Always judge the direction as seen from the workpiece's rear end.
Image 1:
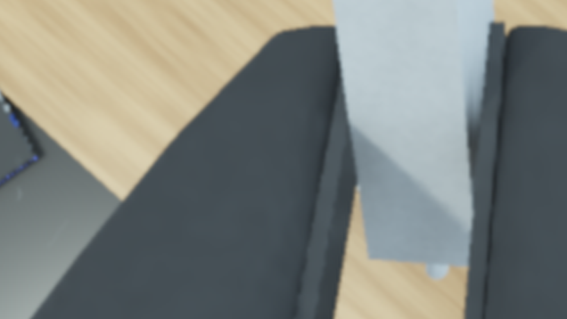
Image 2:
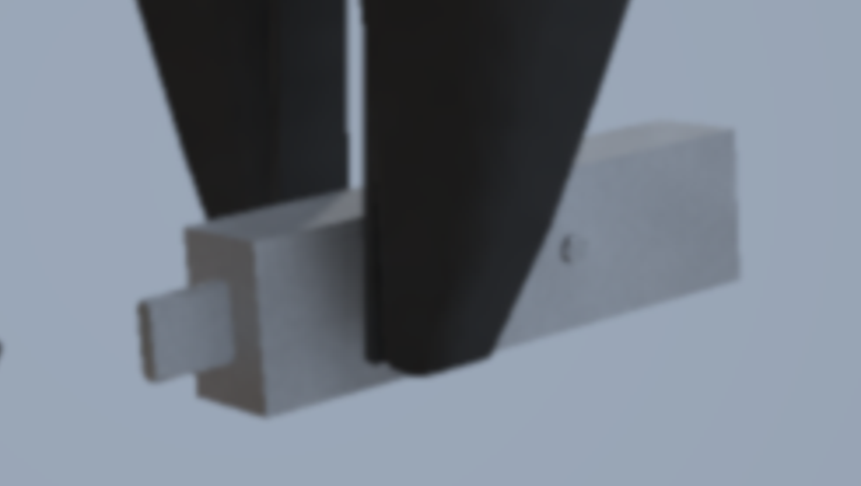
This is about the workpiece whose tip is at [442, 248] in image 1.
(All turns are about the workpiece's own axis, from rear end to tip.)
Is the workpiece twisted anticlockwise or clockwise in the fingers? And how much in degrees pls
5° clockwise
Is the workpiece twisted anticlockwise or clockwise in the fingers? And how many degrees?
5° clockwise
